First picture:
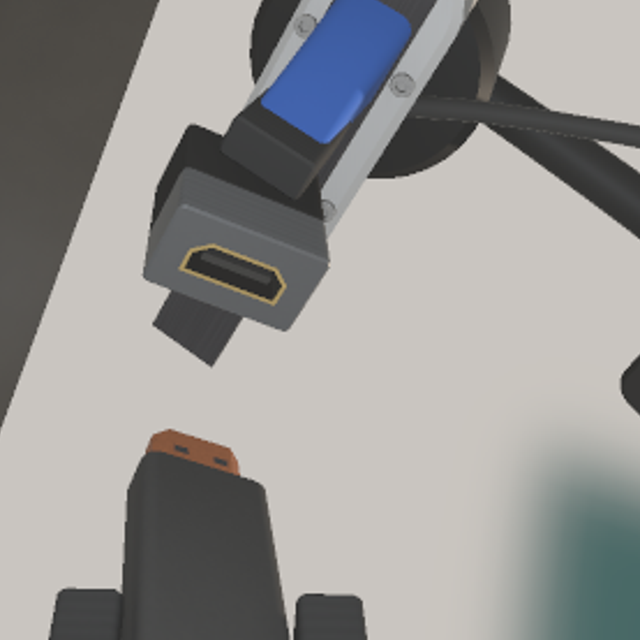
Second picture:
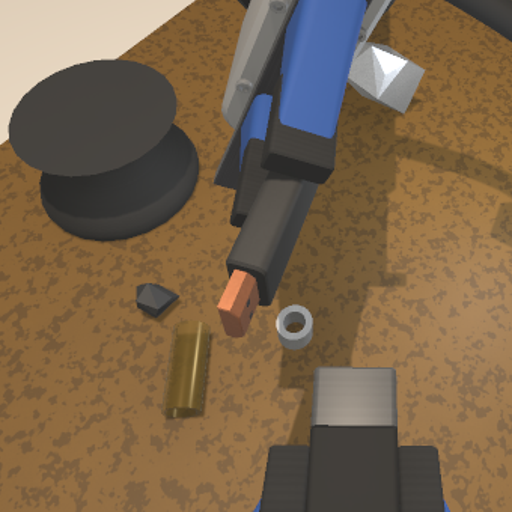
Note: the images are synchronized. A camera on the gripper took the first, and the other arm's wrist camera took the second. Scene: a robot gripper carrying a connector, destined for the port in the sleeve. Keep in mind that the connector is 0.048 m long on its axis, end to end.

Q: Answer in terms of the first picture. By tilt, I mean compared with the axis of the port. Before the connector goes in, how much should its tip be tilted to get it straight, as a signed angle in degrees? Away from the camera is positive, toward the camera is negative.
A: -14°
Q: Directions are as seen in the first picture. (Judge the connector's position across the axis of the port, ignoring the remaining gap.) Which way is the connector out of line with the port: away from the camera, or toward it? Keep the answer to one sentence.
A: It is out of line away from the camera.
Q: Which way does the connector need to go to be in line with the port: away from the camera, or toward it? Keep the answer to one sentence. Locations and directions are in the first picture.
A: It needs to go toward the camera.
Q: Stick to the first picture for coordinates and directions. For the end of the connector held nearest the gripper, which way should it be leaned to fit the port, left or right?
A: left
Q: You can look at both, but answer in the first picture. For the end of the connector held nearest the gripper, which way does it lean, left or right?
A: right
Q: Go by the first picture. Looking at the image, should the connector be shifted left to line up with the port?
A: No
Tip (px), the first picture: [194, 449]
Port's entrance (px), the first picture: [236, 272]
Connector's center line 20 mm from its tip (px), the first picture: [200, 548]
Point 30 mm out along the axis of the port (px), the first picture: [234, 437]
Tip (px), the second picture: [231, 325]
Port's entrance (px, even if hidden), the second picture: [355, 386]
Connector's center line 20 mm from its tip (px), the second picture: [267, 242]
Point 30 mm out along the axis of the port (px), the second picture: [357, 252]
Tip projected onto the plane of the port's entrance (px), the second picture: [222, 377]
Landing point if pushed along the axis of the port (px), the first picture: [197, 397]
